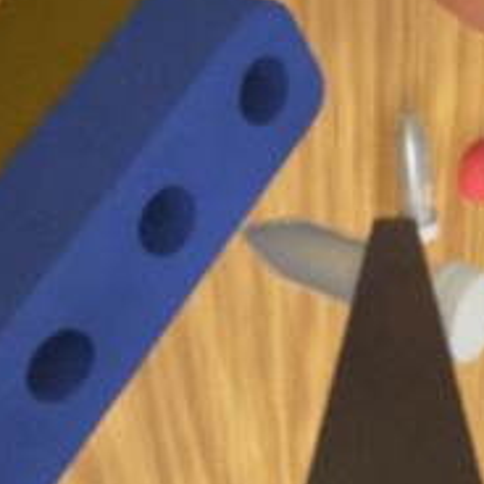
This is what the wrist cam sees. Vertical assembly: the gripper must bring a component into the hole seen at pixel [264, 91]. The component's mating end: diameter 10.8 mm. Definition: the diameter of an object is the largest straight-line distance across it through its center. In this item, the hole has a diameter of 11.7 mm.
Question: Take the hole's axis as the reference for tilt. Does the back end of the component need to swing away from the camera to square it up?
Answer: Yes

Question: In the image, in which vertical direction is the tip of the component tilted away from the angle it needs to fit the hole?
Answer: Down

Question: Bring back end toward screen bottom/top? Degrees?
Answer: Toward screen bottom, 2°

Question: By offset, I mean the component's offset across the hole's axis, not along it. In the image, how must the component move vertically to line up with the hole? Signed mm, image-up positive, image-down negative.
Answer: +22.1 mm
